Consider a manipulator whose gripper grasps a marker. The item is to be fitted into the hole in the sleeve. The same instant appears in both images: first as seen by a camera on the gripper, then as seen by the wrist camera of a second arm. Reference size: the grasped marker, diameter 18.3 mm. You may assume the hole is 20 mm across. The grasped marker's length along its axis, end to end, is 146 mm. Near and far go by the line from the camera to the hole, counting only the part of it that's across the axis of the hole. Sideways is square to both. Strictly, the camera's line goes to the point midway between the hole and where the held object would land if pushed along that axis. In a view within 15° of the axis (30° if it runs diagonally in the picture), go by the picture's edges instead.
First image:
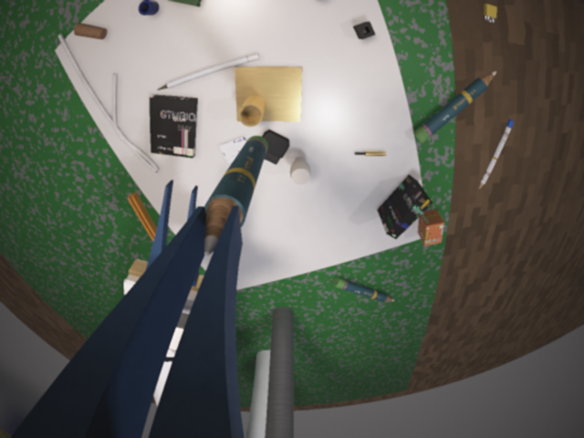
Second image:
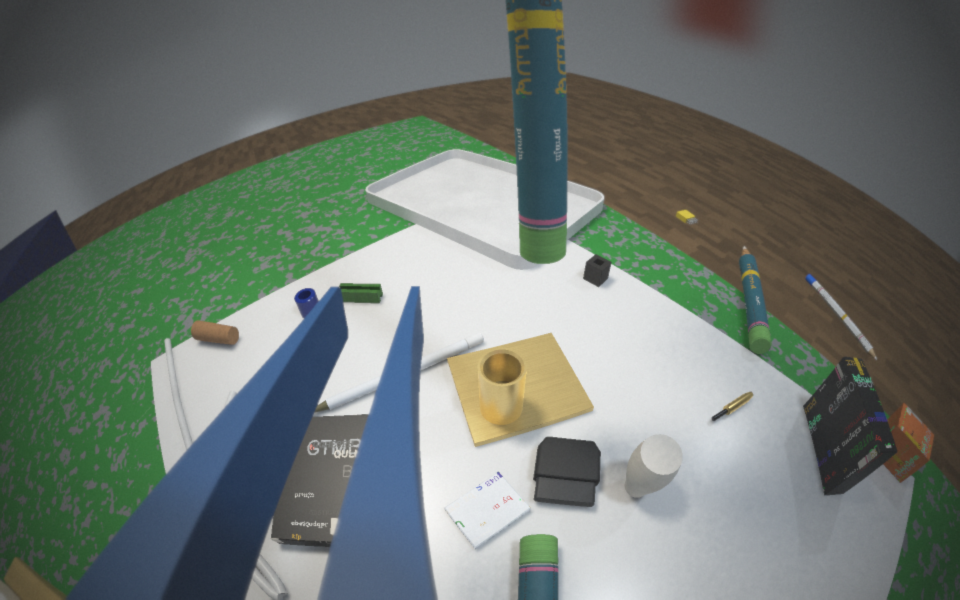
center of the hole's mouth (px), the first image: [250, 115]

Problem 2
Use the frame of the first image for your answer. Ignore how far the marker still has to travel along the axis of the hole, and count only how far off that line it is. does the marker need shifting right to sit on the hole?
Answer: no
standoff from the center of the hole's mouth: 69.7 mm
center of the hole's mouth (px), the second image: [502, 366]
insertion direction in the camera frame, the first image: [0.00, -0.62, 0.79]
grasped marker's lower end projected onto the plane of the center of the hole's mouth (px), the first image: [264, 119]
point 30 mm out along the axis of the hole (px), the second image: [503, 325]
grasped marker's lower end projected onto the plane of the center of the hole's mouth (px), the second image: [531, 366]
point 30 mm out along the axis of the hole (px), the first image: [245, 124]
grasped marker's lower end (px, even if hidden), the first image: [256, 146]
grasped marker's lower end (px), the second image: [542, 254]

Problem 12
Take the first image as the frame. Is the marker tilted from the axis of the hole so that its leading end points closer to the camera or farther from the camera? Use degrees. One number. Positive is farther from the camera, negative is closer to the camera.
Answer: 8.6

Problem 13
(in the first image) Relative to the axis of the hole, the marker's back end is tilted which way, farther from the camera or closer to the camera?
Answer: closer
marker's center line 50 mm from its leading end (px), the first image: [247, 164]
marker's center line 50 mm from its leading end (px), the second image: [540, 126]

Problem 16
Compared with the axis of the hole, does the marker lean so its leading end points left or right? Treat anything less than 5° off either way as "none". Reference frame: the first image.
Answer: none

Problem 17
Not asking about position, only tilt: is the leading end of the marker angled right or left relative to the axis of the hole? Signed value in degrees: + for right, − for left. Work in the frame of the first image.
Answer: 3.5

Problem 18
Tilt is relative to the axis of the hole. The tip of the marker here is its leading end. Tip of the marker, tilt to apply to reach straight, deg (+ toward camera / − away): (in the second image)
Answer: -8.5°

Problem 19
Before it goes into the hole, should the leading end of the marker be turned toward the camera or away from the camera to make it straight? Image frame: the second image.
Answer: away
